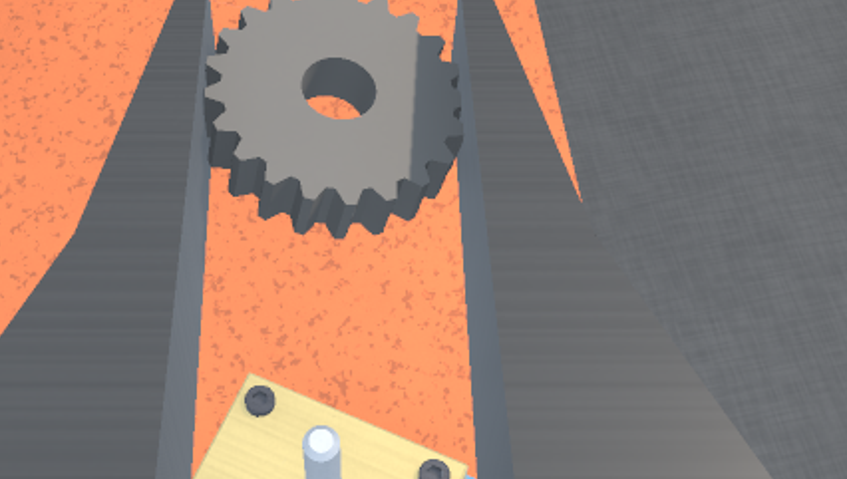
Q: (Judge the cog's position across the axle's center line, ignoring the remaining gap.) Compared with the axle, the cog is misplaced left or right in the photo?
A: Right
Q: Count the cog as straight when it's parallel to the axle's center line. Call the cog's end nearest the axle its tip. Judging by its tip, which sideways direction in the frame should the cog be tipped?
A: Right
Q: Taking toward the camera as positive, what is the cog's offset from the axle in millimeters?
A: -3 mm
